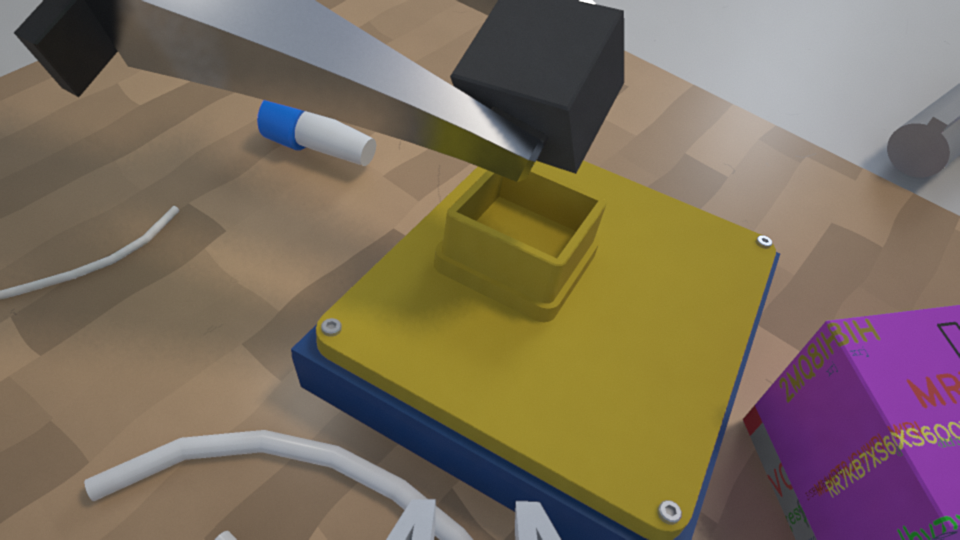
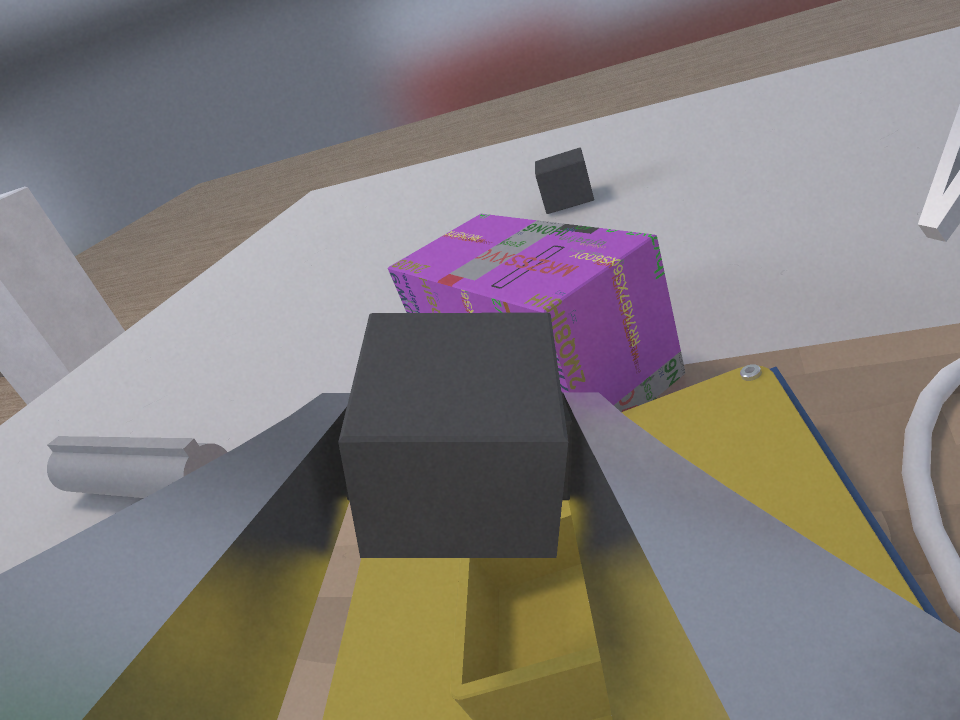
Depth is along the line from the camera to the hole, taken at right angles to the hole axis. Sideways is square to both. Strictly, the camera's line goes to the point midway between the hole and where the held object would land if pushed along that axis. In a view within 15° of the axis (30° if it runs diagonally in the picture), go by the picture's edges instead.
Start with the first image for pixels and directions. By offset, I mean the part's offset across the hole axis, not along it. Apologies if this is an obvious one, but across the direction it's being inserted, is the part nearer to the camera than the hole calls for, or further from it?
further
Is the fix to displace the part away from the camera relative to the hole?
No
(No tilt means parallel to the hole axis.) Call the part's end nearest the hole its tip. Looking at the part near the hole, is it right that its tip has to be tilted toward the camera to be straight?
Yes
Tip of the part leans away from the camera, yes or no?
Yes
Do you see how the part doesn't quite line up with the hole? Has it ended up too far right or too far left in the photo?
It's ended up too far left.
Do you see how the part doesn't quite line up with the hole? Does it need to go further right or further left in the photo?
It needs to go further right.
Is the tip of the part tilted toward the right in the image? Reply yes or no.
yes
